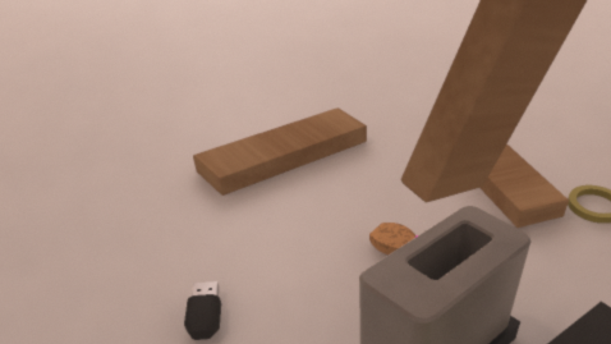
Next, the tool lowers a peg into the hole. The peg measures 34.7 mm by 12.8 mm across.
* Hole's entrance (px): (451, 248)
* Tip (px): (442, 185)
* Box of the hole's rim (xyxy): [405, 220, 494, 279]
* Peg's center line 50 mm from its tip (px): (516, 38)
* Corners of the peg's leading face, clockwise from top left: (402, 183), (457, 170), (478, 187), (425, 203)
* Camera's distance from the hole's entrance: 21.9 cm

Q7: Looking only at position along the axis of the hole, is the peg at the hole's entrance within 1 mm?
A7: No
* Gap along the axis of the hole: 33 mm
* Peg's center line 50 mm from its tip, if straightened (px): (461, 28)
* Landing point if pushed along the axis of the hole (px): (433, 259)

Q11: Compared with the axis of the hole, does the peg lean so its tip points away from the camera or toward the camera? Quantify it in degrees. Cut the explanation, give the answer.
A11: Toward, 6.3 degrees

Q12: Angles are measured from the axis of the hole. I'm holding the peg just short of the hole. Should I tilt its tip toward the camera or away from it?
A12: Away from the camera.

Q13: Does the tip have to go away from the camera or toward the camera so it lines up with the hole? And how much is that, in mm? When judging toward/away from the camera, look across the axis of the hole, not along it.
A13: Away, 8 mm

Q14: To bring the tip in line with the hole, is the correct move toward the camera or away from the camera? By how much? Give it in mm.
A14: Away, 8 mm

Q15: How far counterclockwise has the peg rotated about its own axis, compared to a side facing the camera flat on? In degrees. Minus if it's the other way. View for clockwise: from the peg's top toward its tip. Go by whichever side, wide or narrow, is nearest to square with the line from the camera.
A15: -26.1

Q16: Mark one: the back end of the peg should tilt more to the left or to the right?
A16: left

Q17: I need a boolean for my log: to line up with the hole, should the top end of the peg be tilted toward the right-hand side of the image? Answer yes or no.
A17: no
